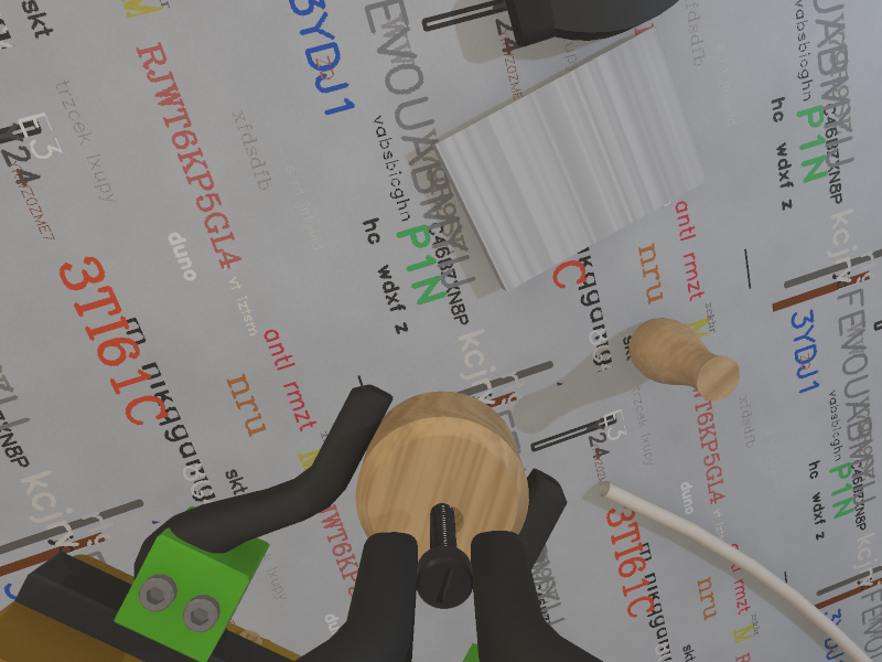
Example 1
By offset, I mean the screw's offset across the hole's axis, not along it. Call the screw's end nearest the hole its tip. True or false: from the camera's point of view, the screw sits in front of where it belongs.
True
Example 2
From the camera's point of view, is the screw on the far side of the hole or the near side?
The near side
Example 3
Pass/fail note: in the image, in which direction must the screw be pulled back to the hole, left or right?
Right
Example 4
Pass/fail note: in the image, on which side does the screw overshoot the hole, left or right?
Left
